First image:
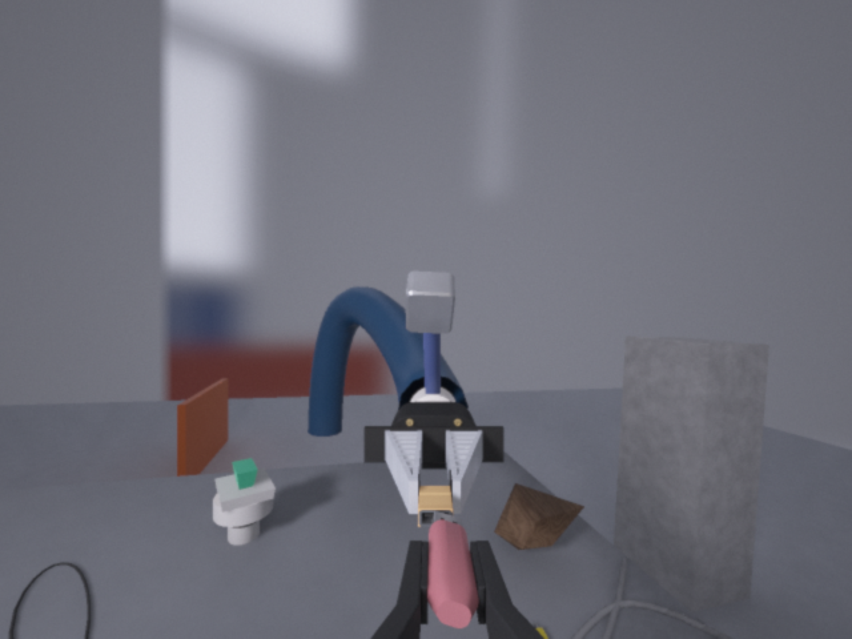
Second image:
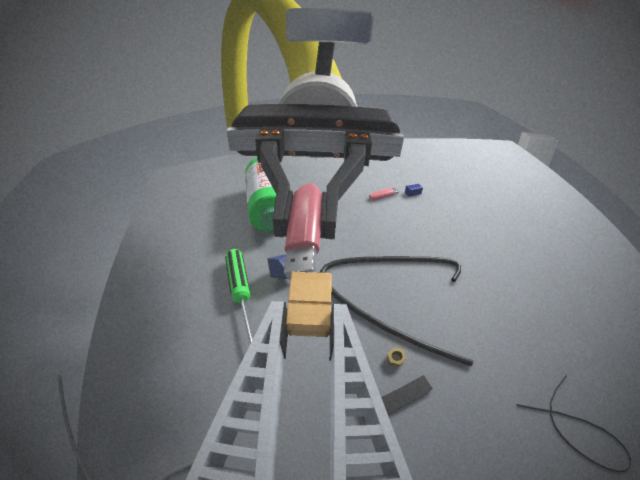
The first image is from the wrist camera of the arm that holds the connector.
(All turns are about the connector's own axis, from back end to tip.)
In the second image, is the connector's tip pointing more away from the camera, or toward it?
toward
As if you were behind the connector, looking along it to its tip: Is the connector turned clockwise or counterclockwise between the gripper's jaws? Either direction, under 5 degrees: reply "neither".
clockwise
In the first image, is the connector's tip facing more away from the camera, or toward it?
away
